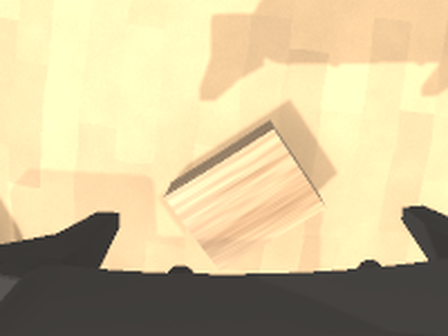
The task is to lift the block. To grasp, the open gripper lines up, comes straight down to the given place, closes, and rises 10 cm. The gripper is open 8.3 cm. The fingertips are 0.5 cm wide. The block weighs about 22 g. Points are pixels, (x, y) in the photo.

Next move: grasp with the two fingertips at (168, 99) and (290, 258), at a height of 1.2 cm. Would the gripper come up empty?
No.
